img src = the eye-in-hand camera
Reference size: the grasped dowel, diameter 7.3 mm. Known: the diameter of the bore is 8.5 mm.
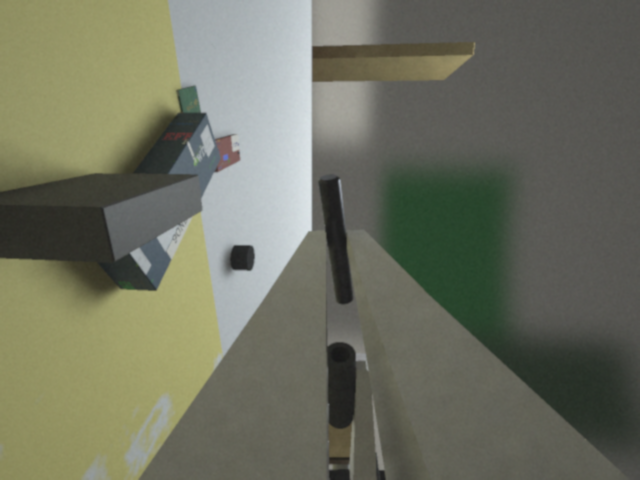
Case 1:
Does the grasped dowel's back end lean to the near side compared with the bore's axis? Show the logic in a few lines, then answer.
If it were straight, the grasped dowel would be seen about 47° from end-on
It's seen about 51° from end-on
Its back end leans 51 - 47 = 4° to the far side, so its leading end points to the near side
So: No

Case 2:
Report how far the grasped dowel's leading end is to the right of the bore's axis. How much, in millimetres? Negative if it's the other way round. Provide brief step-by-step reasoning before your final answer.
Leading end at (344, 300), bore at (339, 354)
Gap along the axis ≈ 30.8 mm
Pushed straight in, it lands at (343, 352)
Its miss has a component of 4.0 px right
Scale that way ≈ 2.27 px/mm
Offset = 4.0 / 2.27 = 1.8 mm
So: 1.8
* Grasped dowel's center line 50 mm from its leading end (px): (328, 179)
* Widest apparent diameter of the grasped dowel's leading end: 13 px
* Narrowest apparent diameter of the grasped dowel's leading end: 9 px
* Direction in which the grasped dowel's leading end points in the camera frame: [0.14, 0.87, 0.48]
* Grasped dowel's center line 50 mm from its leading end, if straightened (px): (345, 181)
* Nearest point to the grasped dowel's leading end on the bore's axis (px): (340, 302)
